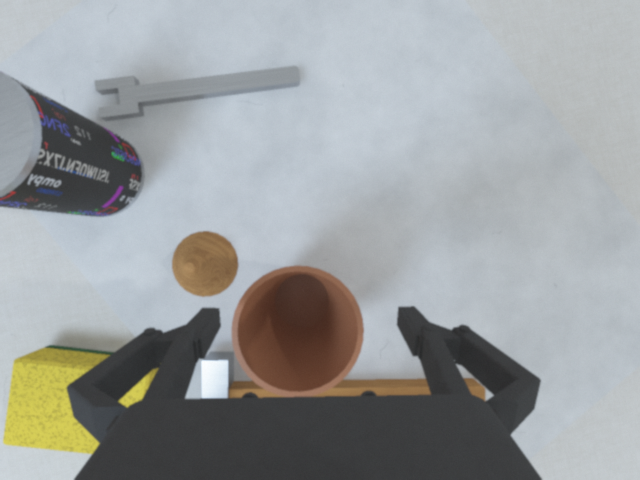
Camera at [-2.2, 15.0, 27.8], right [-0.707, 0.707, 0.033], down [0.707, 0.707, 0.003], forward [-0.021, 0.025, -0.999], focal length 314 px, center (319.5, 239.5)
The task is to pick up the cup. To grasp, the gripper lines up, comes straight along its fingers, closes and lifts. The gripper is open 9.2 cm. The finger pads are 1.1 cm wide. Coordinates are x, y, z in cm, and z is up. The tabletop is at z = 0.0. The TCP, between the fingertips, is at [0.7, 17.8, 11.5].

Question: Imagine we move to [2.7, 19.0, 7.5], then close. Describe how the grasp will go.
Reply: It's held firmly, and lifts cleanly.

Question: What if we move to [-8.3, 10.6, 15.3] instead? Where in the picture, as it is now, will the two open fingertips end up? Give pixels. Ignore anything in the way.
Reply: [224, 50] and [455, 54]

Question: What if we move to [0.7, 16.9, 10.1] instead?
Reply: [215, 299] and [378, 298]

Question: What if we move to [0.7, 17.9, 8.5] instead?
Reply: [235, 306] and [385, 305]

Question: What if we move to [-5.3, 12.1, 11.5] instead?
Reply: [225, 156] and [401, 158]
